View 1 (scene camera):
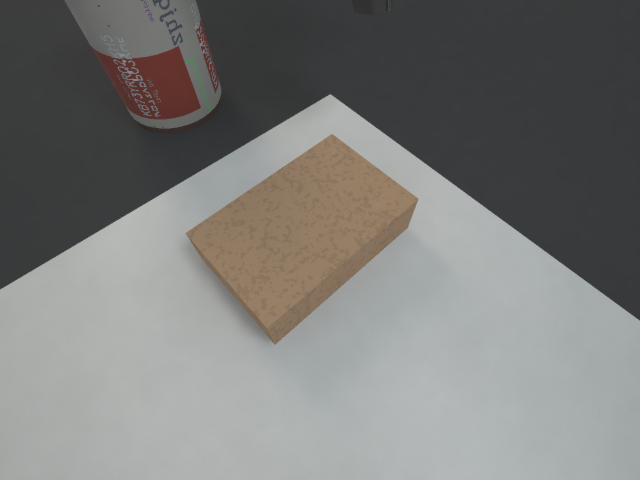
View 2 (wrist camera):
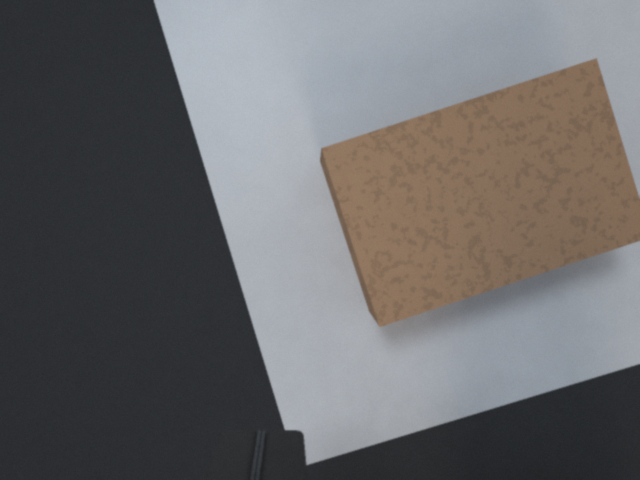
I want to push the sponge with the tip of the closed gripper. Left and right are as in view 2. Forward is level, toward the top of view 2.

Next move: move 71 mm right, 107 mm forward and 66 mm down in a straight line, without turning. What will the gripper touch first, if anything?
The sponge
